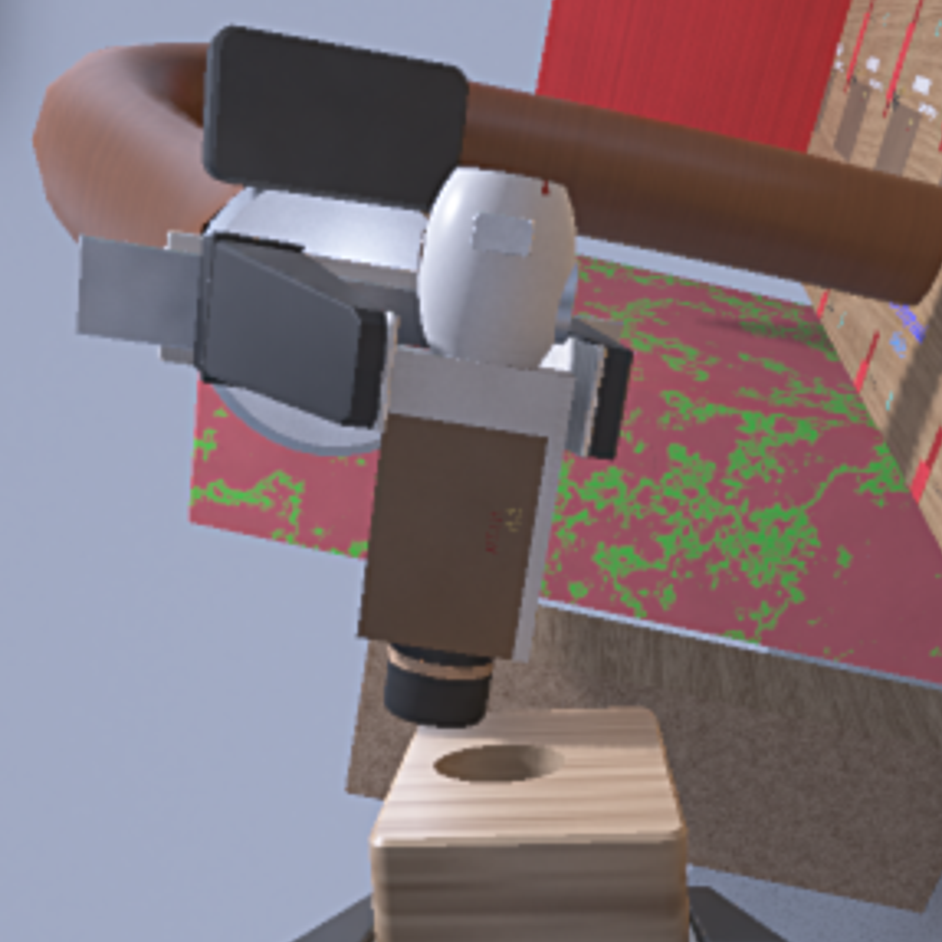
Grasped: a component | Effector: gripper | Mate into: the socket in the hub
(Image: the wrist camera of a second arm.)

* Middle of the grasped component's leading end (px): (434, 711)
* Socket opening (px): (500, 762)
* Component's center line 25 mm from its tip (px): (460, 527)
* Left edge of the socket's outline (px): (433, 766)
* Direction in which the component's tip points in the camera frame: [-0.15, 0.95, 0.29]
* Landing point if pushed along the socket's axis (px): (434, 723)
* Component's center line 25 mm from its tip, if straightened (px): (423, 523)
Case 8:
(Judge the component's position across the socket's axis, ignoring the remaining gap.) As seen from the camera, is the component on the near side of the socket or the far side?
far
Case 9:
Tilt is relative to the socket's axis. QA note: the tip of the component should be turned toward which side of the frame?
Right
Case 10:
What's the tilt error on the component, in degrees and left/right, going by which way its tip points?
11° left
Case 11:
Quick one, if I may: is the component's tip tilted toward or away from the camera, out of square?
Away
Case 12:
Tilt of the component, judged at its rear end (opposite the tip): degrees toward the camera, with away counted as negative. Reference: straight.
5°
